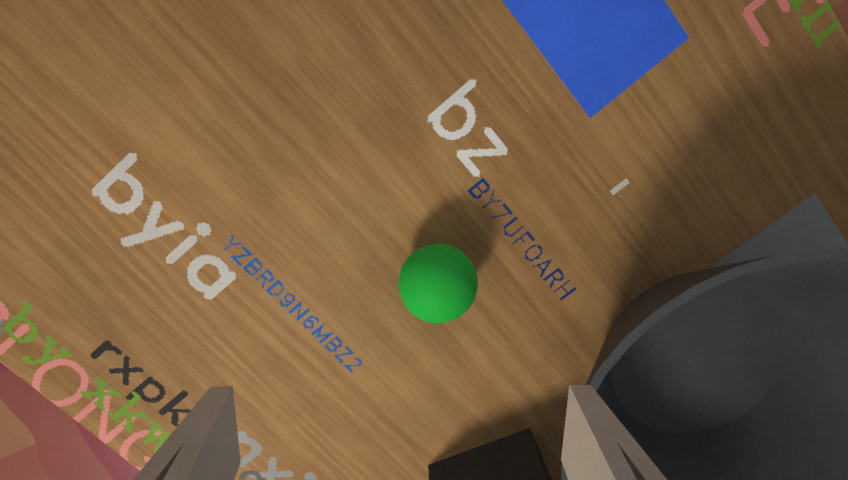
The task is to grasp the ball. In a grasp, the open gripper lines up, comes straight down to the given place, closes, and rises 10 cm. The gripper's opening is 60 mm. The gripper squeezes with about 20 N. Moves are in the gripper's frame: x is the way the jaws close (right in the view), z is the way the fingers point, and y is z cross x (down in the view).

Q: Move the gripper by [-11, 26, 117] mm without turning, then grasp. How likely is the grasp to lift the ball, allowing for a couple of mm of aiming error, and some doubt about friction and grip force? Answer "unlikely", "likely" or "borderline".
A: unlikely

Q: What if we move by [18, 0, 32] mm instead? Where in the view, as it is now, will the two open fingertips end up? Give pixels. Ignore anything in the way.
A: [352, 339] and [607, 339]

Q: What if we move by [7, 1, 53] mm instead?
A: [316, 306] and [540, 306]
